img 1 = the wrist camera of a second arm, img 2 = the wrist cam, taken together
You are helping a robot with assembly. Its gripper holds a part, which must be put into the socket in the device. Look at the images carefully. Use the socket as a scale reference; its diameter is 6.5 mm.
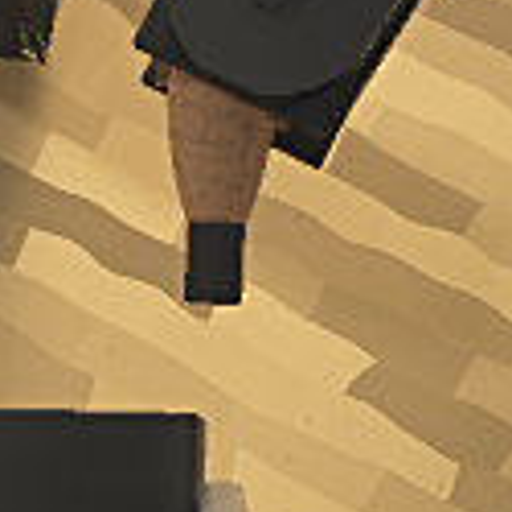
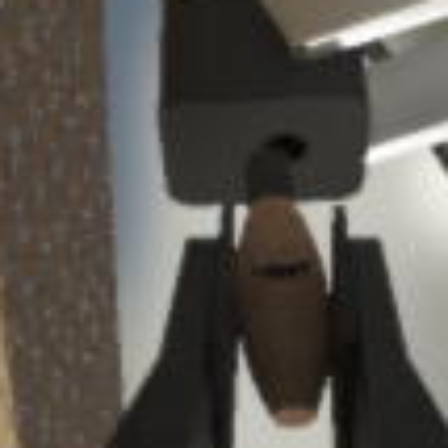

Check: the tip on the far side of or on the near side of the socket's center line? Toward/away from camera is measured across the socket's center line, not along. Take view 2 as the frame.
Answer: Near side
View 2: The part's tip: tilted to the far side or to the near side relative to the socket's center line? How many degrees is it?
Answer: Far side, 1.1°
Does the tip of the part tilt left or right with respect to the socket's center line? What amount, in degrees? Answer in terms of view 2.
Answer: Left, 2.3°
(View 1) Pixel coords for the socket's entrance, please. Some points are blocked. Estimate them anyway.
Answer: (93, 414)
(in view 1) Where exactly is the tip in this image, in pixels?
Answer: (213, 302)
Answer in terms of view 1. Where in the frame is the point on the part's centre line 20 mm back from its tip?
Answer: (221, 110)
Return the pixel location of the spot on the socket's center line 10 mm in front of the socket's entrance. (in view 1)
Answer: (96, 314)
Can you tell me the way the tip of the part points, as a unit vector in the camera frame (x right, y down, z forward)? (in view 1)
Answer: [-0.04, 1.00, -0.08]
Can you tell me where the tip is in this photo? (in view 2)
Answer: (267, 162)
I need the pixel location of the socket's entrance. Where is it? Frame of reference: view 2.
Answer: (284, 149)
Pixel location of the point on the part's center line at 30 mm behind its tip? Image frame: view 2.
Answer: (288, 360)
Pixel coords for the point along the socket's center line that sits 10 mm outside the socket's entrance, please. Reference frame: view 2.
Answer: (288, 204)
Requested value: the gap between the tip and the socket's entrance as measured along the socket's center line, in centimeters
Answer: 1.17 cm
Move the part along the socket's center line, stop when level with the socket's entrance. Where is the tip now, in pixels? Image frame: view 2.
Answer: (263, 95)
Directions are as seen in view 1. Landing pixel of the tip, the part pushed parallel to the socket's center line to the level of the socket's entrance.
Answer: (210, 417)
